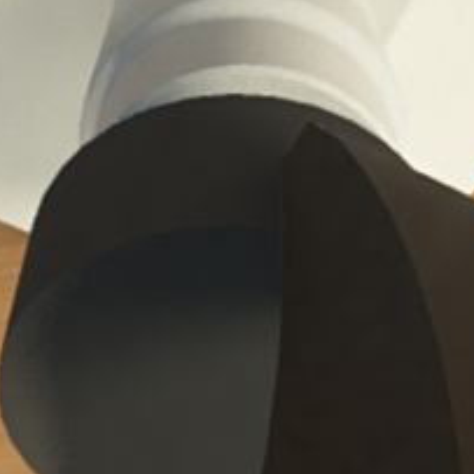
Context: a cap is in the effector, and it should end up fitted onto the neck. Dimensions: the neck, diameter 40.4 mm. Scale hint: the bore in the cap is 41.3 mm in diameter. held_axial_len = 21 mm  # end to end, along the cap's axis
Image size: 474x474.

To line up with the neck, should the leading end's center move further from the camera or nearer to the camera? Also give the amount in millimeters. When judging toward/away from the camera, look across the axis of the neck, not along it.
0.5 mm further
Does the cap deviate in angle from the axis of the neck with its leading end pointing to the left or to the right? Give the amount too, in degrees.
1.0° right
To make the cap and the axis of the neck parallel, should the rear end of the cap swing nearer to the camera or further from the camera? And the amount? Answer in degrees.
7.1° nearer
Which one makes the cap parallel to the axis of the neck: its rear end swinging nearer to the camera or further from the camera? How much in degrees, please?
7.1° nearer
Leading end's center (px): [237, 272]
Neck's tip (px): [246, 223]
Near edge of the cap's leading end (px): [232, 92]
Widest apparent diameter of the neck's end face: 321 px
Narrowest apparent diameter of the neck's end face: 273 px
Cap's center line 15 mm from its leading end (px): [236, 371]
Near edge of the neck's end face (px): [243, 74]
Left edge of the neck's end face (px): [86, 227]
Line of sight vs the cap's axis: 40.9°
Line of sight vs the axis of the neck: 31.1°
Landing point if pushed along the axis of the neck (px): [236, 219]
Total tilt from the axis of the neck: 7.1°
